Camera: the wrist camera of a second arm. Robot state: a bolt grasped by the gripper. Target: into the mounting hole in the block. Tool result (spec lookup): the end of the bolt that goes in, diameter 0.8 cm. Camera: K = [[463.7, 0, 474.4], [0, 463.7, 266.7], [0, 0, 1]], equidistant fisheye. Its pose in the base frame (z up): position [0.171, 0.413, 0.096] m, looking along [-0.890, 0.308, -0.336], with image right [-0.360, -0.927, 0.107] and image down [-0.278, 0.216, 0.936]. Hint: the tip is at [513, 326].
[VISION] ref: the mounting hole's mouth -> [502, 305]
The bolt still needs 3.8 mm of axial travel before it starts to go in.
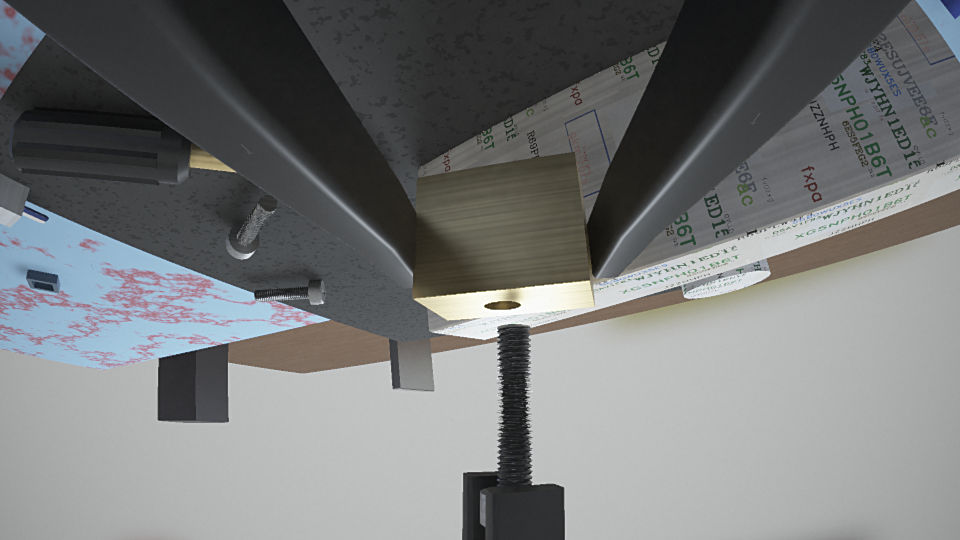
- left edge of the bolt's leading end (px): [496, 326]
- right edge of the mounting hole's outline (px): [521, 305]
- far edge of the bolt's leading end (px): [513, 329]
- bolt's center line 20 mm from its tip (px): [514, 415]
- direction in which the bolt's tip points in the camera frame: [0.00, -0.96, 0.29]
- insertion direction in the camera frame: [-0.01, -0.94, 0.34]
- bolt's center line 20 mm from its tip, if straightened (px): [516, 415]
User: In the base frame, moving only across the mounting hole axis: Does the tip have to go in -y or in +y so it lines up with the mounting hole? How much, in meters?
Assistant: +y, 0.0009 m
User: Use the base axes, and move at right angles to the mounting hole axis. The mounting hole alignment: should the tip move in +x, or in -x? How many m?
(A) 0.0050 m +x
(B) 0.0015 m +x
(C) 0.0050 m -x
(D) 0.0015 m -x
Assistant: A
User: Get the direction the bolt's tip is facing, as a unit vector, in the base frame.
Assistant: [0.01, -0.12, -0.99]
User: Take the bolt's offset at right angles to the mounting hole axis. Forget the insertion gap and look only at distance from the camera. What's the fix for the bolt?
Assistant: Move it toward the camera.
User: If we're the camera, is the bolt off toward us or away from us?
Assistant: away from us
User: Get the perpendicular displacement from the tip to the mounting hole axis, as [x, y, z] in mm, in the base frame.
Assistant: [5.0, 0.9, -0.2]
